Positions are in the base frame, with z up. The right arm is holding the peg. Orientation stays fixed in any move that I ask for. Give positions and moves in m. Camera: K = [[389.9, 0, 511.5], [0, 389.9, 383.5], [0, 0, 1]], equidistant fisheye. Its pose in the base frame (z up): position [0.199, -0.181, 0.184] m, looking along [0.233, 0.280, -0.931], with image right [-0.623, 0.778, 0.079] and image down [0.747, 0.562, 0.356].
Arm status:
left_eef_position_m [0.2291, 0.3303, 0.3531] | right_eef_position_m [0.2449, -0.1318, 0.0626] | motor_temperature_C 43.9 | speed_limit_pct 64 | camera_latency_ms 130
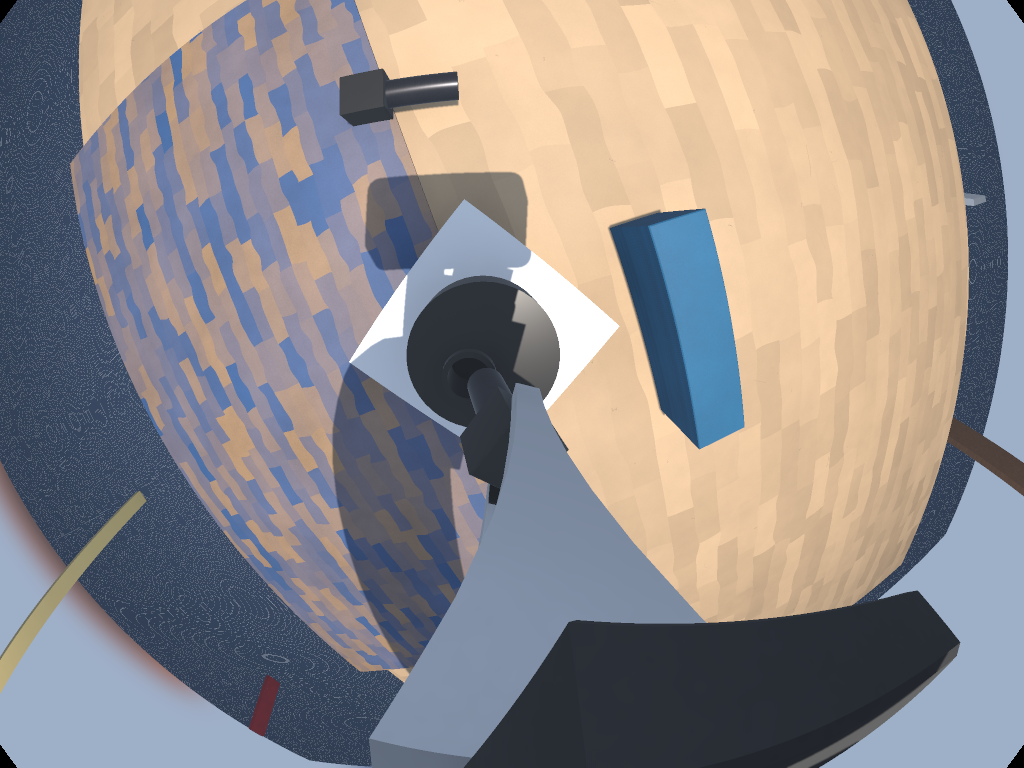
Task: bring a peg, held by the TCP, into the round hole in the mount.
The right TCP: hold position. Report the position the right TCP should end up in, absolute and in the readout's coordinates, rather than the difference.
[0.2449, -0.1318, 0.0626]
